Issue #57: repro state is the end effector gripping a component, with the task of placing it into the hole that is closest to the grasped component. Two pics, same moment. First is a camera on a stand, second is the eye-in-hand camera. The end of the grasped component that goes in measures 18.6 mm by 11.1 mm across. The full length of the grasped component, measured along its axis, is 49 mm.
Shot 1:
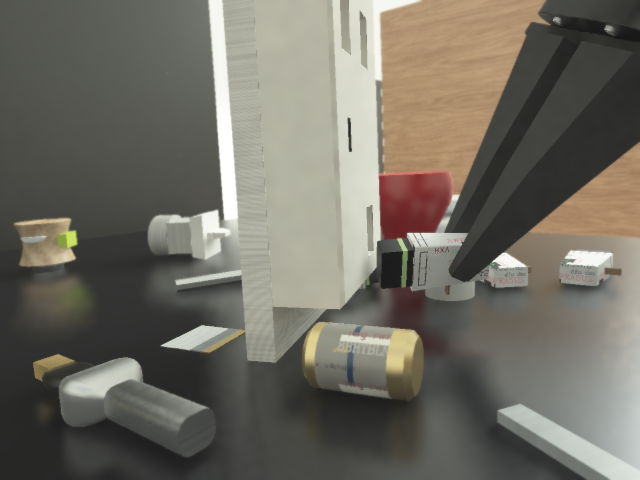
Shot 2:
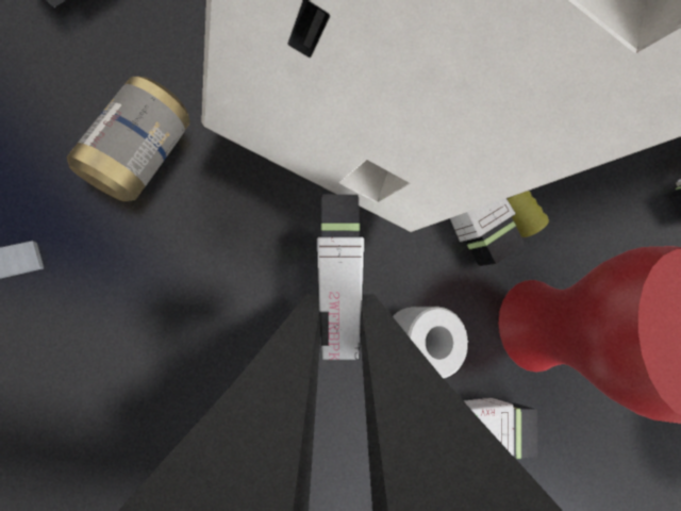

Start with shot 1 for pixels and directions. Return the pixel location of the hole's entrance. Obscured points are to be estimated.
(370, 230)
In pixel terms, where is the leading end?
(378, 264)
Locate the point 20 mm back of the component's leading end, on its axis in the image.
(423, 261)
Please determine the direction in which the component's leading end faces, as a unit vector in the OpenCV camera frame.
[-0.99, 0.08, -0.07]
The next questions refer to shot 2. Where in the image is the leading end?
(340, 202)
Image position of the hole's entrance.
(372, 183)
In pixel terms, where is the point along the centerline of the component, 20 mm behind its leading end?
(340, 263)
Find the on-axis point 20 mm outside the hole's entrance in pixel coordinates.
(349, 244)
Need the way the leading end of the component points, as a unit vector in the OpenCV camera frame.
[0.00, -0.99, 0.15]
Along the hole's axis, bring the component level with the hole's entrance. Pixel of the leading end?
(344, 192)
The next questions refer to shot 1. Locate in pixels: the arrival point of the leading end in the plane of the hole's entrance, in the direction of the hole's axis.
(370, 264)
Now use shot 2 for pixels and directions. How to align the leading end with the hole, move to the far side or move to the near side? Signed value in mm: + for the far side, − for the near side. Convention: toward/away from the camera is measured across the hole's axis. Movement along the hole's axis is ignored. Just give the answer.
-13.7
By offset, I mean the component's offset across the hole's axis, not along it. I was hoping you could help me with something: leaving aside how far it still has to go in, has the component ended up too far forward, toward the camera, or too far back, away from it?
back
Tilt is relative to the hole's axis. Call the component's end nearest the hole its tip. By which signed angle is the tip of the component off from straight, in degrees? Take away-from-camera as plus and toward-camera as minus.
-4°
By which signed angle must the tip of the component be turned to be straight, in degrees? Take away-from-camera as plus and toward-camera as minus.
+4°
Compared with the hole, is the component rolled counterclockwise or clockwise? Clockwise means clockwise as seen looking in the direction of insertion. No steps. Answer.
Counterclockwise
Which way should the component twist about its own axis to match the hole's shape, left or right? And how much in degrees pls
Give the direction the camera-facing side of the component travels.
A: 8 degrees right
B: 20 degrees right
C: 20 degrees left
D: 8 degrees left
B
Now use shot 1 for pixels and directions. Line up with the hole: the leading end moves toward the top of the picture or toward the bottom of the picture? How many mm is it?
15.4 mm up
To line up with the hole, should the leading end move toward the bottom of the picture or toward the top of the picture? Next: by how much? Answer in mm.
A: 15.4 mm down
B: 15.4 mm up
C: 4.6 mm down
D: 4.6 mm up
B
